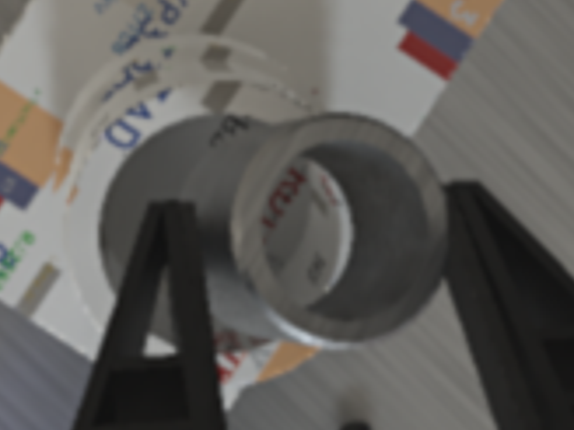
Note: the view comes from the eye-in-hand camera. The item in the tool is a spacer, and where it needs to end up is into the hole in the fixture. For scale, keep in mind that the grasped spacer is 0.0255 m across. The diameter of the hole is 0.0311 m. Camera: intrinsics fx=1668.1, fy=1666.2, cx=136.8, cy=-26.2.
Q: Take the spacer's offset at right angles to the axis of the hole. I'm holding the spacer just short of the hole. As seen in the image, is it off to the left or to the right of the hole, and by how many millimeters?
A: To the right, 6 mm

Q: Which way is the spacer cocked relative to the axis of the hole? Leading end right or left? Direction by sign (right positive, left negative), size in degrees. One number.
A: -13.0

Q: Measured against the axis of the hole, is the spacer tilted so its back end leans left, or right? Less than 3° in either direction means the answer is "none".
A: right

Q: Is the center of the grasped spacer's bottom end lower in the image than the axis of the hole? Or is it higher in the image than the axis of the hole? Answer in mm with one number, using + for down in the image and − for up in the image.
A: -3

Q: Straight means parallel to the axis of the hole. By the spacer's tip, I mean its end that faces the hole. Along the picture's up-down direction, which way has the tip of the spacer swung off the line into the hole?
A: Downward

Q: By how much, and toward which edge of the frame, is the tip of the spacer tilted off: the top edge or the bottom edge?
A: 10.9° toward the bottom edge

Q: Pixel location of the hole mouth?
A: (219, 234)

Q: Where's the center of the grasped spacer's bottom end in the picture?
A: (276, 231)

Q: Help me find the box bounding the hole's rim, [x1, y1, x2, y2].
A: [98, 113, 340, 354]

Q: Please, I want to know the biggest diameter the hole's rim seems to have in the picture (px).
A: 243 px

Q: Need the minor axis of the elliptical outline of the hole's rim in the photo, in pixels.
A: 239 px

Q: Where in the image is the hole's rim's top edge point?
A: (220, 113)

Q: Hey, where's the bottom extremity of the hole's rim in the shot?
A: (219, 354)

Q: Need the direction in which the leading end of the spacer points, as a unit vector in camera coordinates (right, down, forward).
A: [-0.26, 0.15, 0.95]

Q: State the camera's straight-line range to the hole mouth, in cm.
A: 21.6 cm

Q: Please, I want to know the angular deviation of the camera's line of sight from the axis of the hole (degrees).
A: 11.9°

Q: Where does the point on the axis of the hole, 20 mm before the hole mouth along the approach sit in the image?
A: (233, 267)

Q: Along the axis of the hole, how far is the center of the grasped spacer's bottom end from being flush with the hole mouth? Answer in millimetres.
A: Can't tell exactly from nearly end-on: roughly 8 to 31 mm. A look from the side would help.

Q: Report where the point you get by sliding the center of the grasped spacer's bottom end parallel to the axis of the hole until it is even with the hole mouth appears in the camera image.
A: (265, 213)
